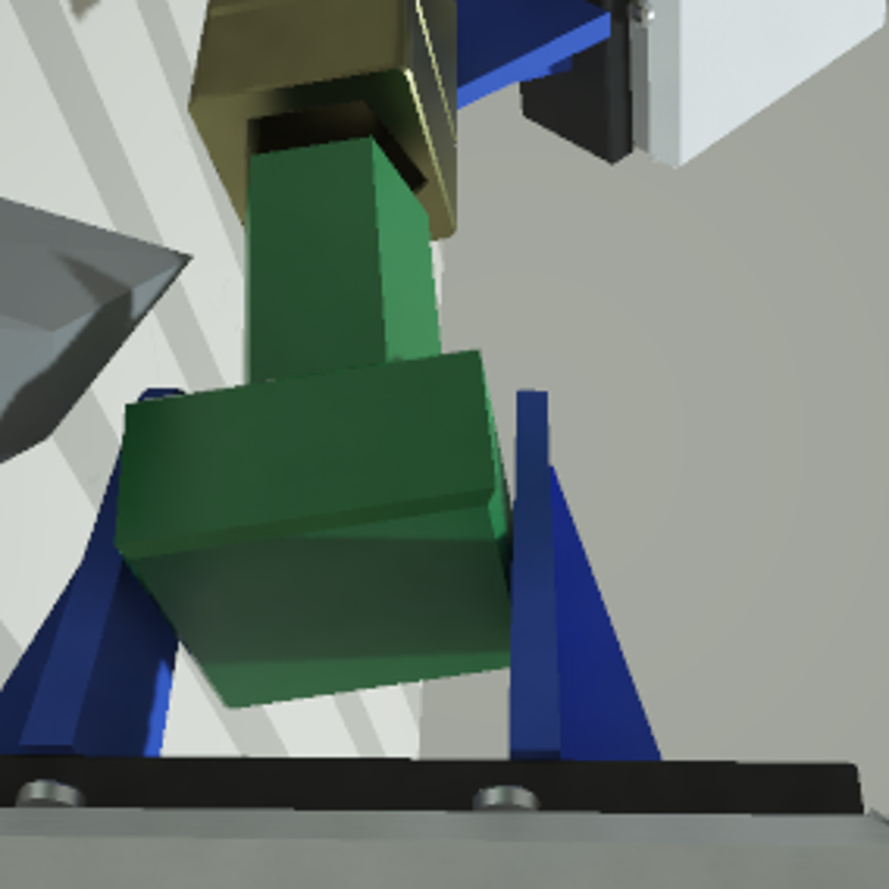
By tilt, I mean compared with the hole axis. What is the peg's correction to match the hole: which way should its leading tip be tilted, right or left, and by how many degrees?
Right, 5 degrees

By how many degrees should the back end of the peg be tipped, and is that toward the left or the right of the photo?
5°, toward the left.

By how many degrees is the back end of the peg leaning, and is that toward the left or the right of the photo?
5°, toward the right.

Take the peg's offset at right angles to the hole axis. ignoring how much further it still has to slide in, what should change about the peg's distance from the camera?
make it farther

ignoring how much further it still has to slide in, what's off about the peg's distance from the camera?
it's too close

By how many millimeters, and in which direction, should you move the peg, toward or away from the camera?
2.1 mm away from the camera

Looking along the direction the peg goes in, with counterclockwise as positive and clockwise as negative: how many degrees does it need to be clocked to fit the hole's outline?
4°

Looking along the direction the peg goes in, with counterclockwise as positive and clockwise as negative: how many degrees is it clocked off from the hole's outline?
-4°
